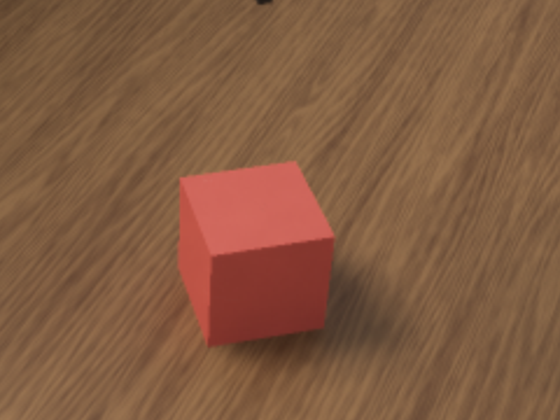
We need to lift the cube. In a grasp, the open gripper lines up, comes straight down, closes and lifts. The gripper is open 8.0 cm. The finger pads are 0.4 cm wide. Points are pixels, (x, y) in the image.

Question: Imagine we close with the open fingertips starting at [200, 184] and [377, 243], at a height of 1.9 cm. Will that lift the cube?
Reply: No.
